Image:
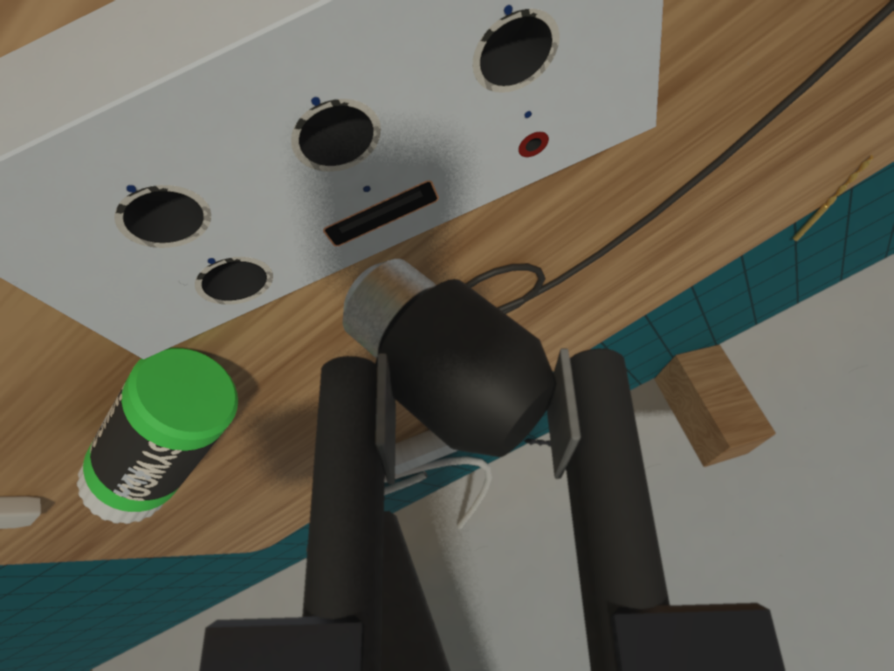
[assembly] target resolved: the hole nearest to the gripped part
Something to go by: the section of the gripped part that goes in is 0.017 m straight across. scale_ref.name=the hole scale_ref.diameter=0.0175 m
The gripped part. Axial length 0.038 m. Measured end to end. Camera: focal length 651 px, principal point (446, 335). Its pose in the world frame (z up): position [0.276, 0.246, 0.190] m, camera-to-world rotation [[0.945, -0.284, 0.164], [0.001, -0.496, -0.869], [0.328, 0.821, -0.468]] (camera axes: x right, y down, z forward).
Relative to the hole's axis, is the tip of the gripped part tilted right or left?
left
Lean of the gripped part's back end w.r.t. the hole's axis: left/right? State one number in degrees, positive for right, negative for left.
27.8
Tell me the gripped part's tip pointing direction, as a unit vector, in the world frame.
[-0.47, -0.02, -0.88]
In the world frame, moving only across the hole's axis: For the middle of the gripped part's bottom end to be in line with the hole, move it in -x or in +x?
+x
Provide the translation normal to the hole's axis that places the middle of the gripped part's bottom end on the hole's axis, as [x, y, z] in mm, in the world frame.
[5.1, -6.2, 0.0]
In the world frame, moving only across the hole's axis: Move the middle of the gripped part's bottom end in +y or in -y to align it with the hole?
-y
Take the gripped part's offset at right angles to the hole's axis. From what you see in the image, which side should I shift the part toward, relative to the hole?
The right
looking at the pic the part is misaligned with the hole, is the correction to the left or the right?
to the right
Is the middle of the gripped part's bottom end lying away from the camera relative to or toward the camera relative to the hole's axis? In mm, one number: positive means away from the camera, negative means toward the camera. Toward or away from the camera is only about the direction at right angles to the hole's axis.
-6.7
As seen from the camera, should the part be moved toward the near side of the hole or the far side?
far
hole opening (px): (336, 137)
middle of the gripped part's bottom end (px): (368, 290)
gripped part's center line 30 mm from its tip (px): (490, 389)
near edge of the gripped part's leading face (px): (361, 273)
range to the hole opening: 15.7 cm
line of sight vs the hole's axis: 43.1 degrees
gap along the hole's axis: 46.9 mm
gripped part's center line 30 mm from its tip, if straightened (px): (417, 435)
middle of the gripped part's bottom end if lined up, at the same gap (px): (396, 300)
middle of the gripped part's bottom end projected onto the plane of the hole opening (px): (309, 121)
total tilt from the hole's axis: 27.9 degrees
